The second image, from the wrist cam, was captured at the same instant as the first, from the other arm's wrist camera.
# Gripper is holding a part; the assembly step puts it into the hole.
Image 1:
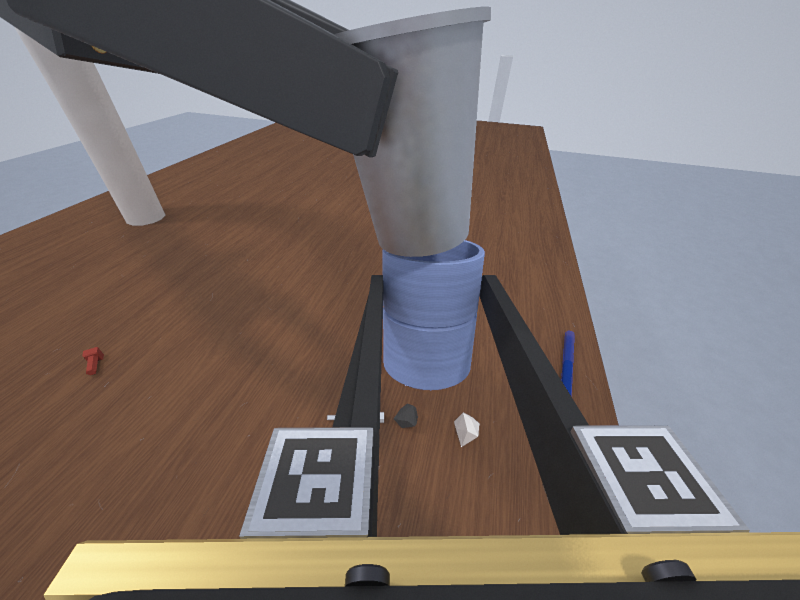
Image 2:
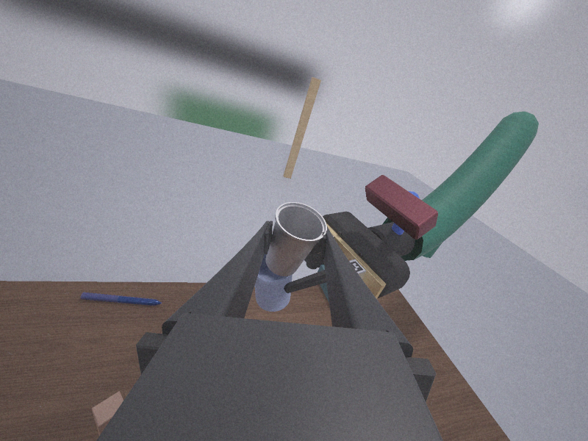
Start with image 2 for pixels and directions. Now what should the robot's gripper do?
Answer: Swing the part's tail end 15 degrees to the left and 3 degrees away from the viewer, pivoting on its tip. Move the part 7.3 mm to the left and 1.0 mm away from the viewer. Then slide it straight in.

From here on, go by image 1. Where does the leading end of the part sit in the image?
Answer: [422, 233]

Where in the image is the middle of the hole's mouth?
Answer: [433, 247]

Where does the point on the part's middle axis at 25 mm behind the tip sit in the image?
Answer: [413, 149]

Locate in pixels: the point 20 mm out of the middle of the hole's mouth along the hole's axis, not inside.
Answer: [436, 185]

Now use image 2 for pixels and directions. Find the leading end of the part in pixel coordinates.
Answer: [281, 261]

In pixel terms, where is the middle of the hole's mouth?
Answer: [273, 265]

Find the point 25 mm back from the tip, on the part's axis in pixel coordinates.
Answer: [290, 243]

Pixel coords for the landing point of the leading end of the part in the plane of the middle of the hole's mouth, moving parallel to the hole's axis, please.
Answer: [281, 266]

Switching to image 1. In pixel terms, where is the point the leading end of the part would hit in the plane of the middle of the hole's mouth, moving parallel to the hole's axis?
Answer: [422, 252]

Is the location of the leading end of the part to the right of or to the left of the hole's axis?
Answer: left

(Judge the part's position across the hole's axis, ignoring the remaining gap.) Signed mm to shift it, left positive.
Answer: -3.6 mm
